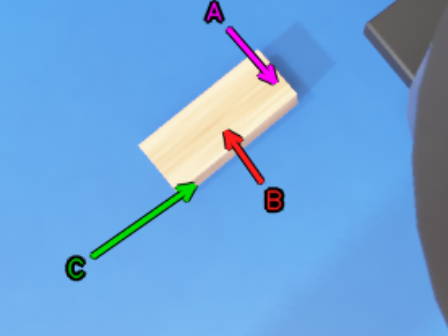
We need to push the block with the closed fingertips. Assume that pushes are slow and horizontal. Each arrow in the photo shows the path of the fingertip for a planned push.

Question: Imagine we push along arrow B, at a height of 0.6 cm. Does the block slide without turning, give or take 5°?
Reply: Yes
